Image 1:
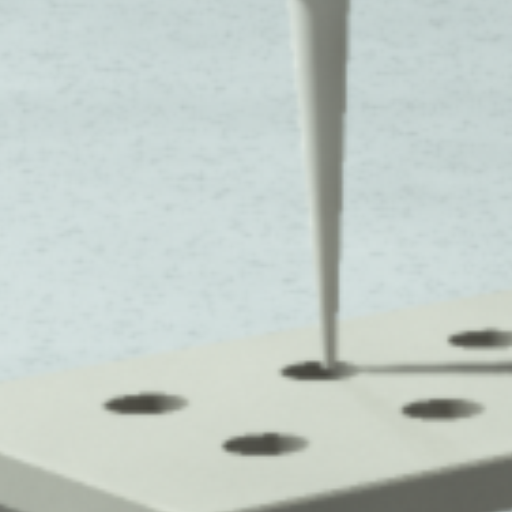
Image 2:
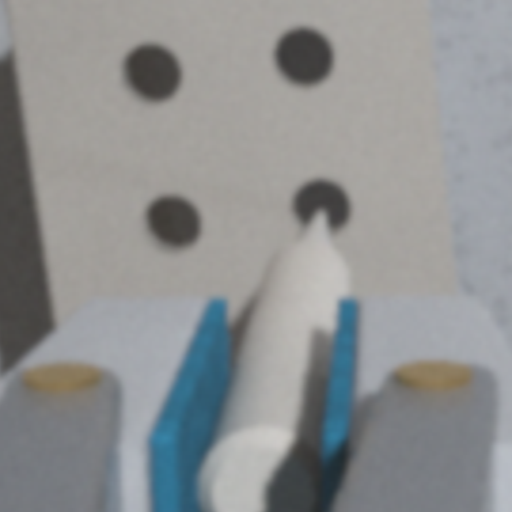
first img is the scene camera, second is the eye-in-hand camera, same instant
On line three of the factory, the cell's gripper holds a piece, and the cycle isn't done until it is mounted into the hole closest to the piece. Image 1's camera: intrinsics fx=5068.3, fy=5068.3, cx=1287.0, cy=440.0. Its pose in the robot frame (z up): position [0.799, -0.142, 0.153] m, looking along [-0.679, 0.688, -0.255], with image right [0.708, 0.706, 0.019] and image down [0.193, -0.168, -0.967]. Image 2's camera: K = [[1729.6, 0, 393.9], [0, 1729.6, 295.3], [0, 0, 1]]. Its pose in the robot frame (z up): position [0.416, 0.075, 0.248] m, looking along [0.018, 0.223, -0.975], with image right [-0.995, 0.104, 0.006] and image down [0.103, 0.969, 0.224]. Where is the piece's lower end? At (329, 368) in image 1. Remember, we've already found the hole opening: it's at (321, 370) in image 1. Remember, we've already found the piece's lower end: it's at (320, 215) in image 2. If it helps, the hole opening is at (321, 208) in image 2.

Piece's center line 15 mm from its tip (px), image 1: (324, 205)
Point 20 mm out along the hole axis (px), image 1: (315, 152)
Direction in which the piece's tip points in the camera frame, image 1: [-0.02, 0.97, 0.25]
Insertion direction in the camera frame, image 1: [-0.02, 0.97, 0.26]
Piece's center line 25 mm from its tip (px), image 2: (312, 257)
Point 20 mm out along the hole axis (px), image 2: (314, 240)
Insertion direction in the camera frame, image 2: [-0.01, -0.22, 0.97]
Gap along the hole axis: 0.2 mm
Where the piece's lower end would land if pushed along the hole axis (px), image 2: (320, 214)
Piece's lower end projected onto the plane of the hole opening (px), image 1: (329, 369)
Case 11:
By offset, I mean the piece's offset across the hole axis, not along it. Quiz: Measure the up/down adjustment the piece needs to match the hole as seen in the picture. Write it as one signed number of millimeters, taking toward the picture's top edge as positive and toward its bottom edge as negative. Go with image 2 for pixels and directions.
+0.7 mm
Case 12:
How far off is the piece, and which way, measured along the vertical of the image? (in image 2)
0.7 mm toward the bottom
